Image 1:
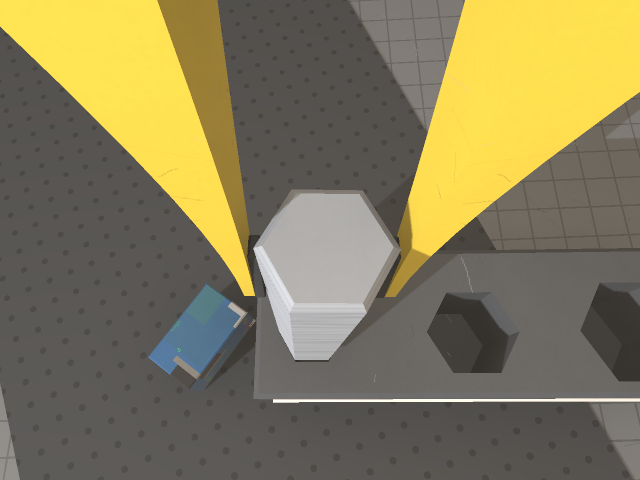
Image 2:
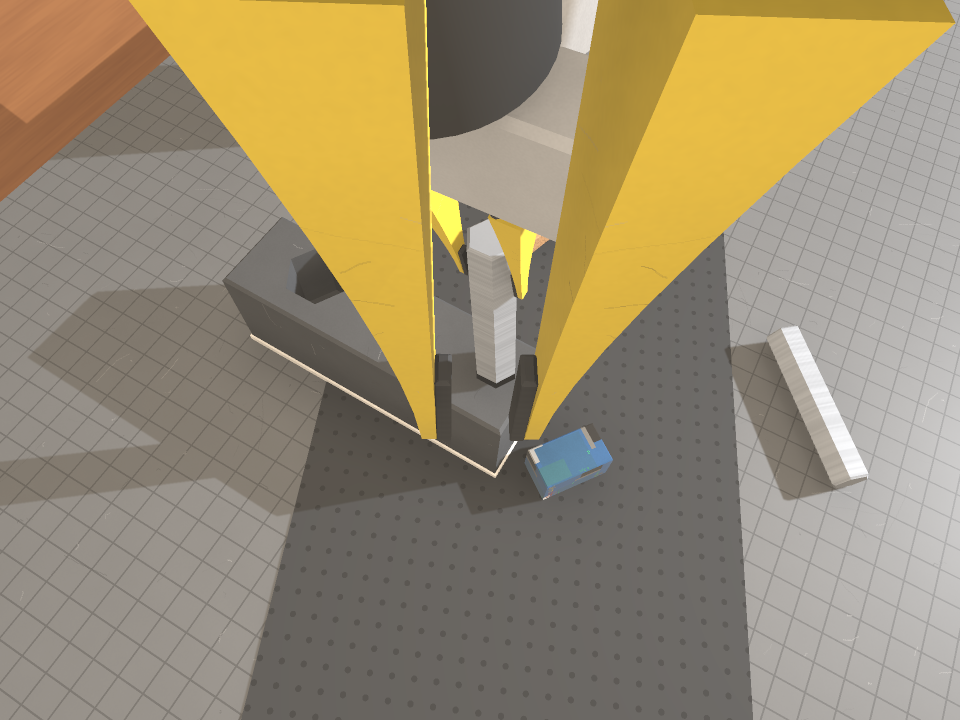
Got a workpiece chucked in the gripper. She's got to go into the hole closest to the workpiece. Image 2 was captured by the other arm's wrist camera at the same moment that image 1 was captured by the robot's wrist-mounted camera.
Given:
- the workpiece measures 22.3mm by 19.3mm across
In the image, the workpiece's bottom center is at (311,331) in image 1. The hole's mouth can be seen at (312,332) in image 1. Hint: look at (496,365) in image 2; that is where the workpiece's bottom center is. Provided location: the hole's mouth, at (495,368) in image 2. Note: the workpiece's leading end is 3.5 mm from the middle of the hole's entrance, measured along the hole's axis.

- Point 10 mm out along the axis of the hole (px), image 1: (310,328)
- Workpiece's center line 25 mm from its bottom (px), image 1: (313,320)
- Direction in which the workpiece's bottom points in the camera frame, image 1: [-0.04, 0.31, 0.95]
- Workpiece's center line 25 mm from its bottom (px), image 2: (495,339)
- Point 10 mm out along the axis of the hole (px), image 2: (496,359)
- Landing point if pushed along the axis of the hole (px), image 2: (495,368)
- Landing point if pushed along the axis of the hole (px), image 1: (312,333)
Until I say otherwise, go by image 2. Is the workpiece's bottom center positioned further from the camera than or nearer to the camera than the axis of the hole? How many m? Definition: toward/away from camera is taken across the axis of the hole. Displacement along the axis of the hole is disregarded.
Further, 0.0001 m
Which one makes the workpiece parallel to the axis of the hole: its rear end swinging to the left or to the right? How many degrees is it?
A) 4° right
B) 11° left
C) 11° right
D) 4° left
A
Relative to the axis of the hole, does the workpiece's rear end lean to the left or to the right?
Left
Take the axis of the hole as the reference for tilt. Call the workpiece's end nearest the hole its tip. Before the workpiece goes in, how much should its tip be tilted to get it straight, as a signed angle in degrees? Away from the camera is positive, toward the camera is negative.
+2°
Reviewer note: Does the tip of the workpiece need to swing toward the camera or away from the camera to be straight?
The tip needs to swing 2° away from the camera.
